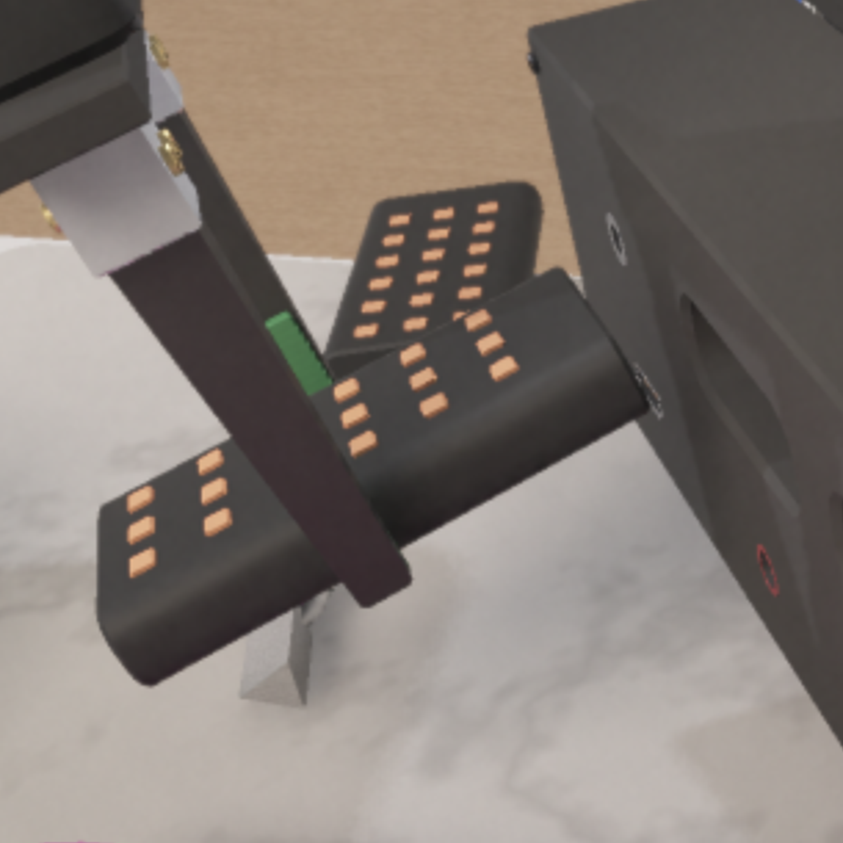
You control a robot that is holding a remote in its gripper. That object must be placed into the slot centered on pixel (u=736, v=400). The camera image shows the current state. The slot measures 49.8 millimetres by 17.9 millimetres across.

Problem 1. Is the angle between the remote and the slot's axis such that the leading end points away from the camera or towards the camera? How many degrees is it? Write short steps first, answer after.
If it were straight, the remote would be seen about 81° from end-on
It's seen about 87° from end-on
Its rear end leans 87 - 81 = 6° away from the camera, so its leading end points towards the camera
=> 6° towards

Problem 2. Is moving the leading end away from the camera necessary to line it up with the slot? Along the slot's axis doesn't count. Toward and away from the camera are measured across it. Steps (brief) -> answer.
Leading end at (604, 333), slot at (736, 400)
Gap along the axis ≈ 12.8 mm
Pushed straight in, it lands at (677, 311)
Its miss has a component of 28.9 px away from the camera
Scale that way ≈ 1.26 px/mm
Offset = 28.9 / 1.26 = 22.9 mm
=> no

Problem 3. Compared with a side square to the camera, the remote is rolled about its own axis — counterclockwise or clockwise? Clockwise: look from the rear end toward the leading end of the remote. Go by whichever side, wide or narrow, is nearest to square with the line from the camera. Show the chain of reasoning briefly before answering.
Across its leading end, its midline runs from (587, 300) to (622, 366)
Square to the camera, that would run from (584, 298) to (624, 368)
So it's rolled about 23° clockwise
=> clockwise

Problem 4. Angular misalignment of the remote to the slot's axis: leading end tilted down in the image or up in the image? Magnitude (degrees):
11° up

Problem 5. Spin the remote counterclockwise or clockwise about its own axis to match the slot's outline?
clockwise

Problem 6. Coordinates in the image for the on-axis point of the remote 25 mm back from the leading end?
(468, 406)

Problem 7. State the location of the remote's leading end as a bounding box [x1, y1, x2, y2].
[564, 269, 648, 402]

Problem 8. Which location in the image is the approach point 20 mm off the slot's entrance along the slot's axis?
(615, 440)
